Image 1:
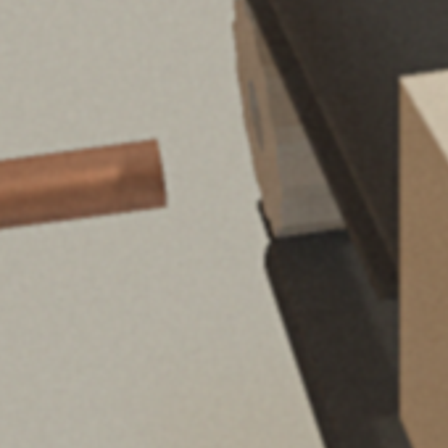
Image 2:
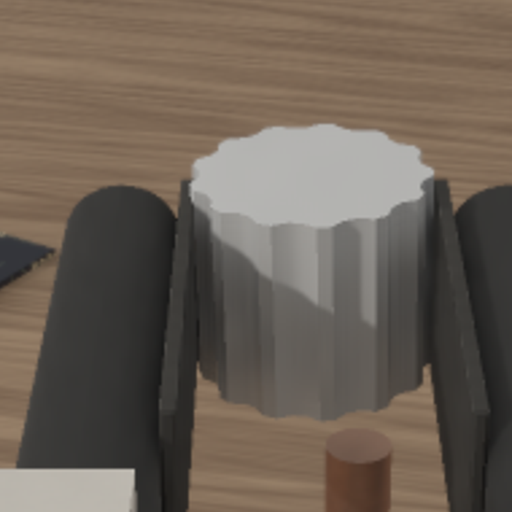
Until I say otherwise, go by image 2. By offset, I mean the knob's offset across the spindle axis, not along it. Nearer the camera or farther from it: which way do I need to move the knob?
Nearer the camera.
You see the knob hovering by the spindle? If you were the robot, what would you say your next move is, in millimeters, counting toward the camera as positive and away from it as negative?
+1 mm
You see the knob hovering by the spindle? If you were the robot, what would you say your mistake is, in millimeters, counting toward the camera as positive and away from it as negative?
-1 mm
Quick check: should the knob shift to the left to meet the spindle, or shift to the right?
It should shift to the right.
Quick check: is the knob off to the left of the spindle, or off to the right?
It's off to the left.
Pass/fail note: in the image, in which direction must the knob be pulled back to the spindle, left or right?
Right
